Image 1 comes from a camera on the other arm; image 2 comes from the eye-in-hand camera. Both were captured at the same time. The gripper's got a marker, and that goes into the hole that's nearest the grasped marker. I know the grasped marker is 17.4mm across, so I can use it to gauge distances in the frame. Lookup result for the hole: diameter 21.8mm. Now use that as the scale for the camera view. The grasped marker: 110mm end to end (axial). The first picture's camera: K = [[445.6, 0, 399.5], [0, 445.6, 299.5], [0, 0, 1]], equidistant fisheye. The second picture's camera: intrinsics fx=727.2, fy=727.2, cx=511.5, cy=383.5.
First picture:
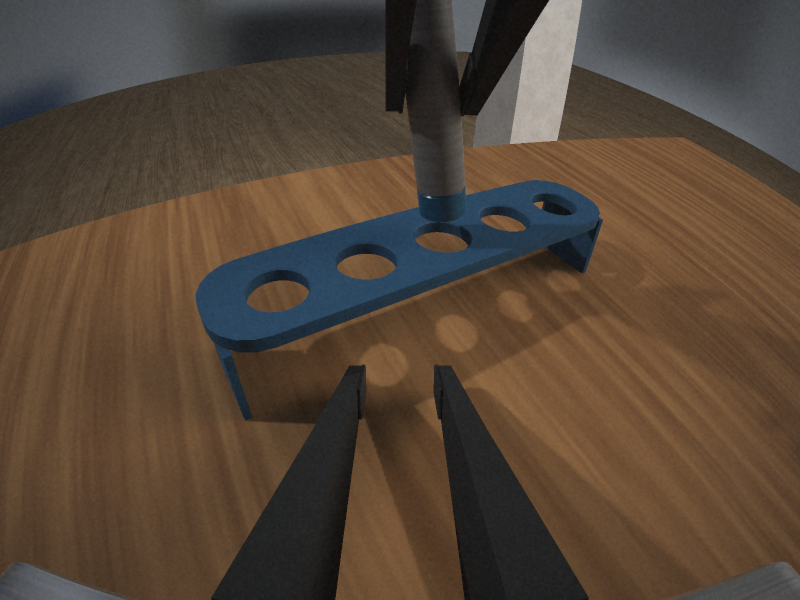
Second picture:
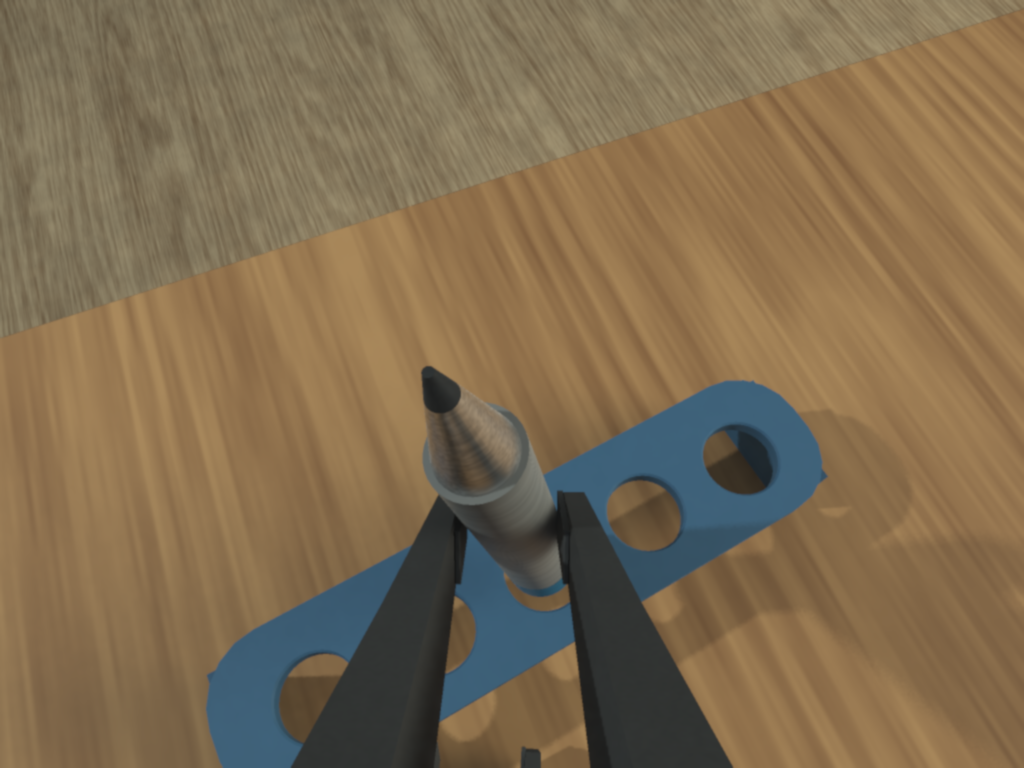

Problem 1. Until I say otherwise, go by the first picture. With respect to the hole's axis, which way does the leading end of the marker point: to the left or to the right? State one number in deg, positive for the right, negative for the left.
+9.4

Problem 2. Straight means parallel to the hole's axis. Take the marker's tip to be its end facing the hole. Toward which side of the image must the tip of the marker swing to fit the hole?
Left

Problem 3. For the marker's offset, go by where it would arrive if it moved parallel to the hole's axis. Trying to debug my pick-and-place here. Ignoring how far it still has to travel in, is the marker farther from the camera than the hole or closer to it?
Closer

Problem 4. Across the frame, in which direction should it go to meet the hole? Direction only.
right

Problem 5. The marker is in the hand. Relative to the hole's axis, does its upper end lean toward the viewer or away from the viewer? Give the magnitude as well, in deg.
1.4° toward

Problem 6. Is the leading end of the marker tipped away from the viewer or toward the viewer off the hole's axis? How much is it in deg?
1.4° away
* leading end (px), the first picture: (442, 211)
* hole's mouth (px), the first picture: (442, 235)
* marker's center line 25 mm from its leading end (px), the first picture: (437, 148)
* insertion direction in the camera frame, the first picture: [-0.05, 0.76, 0.65]
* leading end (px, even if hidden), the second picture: (541, 563)
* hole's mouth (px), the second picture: (543, 569)
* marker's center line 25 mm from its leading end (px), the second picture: (527, 539)
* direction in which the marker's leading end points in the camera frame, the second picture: [0.16, 0.44, 0.89]
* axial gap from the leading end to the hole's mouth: 11 mm
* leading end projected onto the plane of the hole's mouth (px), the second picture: (539, 571)
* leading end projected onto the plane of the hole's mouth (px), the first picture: (440, 236)
